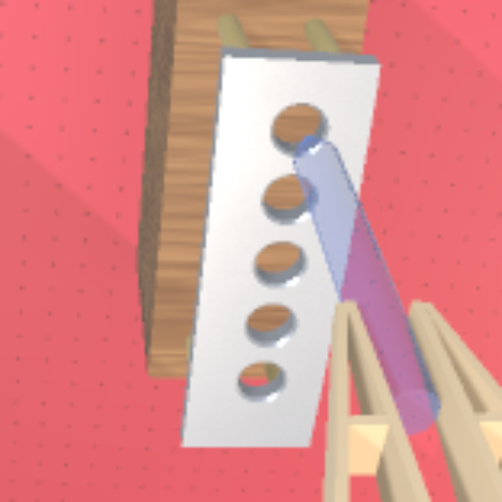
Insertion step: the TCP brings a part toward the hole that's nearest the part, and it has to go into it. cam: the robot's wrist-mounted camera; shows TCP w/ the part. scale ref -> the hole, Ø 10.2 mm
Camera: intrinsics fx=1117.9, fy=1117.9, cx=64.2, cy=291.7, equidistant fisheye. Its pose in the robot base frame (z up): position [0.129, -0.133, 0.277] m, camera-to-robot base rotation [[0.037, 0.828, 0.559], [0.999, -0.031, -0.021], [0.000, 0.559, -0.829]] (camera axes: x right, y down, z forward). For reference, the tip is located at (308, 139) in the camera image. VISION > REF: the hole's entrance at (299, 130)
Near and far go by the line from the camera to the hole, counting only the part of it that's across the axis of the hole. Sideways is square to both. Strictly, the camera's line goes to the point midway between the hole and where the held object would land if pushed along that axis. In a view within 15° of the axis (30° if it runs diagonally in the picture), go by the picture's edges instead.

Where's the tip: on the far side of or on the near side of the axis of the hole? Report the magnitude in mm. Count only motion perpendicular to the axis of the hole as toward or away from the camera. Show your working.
Tip at (308, 139), hole at (299, 130)
Gap along the axis ≈ 10.8 mm
Pushed straight in, it lands at (297, 114)
Its miss has a component of 15.4 px to the near side
Scale that way ≈ 4.66 px/mm
Offset = 15.4 / 4.66 = 3.3 mm
Final answer: near side, 3.3 mm
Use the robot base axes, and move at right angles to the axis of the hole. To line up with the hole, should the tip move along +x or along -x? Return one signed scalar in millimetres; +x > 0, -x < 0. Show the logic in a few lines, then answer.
Move right ≈ -0.9 mm, along [-0.41, 0.91, 0.00]
Move to the far side ≈ 3.3 mm, along [0.91, 0.41, 0.00]
x: -0.9 × -0.41 + 3.3 × 0.91 = 3.4 mm
Final answer: 3.4
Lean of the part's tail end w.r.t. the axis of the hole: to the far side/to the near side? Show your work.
Tip at (308, 139)
50 mm back along its center line: (372, 308)
If it were straight, that would be at (372, 295)
The difference has a component of 12.4 px to the far side
At about 5.5 px/mm, that's 12.4 / 5.5 = 2.3 mm
Its tail end leans asin(2.3 / 50) = 3° that way, so its tip points to the near side
Final answer: far side
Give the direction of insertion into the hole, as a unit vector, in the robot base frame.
[0.00, 0.00, -1.00]
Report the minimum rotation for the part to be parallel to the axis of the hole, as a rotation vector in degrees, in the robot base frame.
[0, -3, 0]
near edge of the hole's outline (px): (290, 108)
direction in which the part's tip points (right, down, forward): [-0.01, -0.60, 0.80]
